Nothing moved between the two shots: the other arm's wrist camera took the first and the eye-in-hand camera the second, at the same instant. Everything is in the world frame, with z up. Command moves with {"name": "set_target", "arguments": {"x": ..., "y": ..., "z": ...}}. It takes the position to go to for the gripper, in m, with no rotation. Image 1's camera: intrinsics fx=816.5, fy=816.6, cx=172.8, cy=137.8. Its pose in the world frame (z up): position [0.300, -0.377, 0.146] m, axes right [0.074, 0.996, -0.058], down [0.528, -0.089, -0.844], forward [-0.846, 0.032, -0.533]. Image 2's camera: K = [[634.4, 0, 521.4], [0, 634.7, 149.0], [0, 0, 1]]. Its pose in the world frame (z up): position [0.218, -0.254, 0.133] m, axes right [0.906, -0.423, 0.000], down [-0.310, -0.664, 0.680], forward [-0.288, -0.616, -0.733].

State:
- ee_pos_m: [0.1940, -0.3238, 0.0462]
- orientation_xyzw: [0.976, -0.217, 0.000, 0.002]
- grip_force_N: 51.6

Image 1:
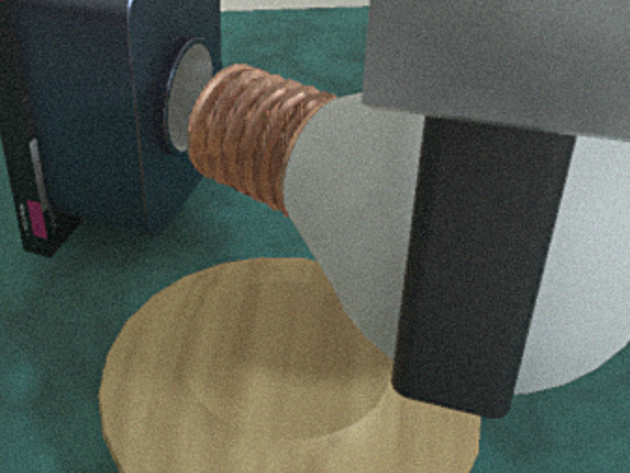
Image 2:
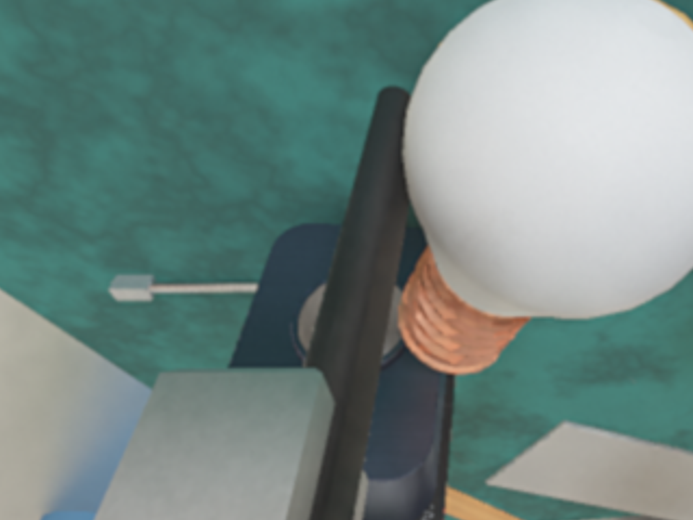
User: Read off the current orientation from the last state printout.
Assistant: [0.976, -0.217, 0.000, 0.002]
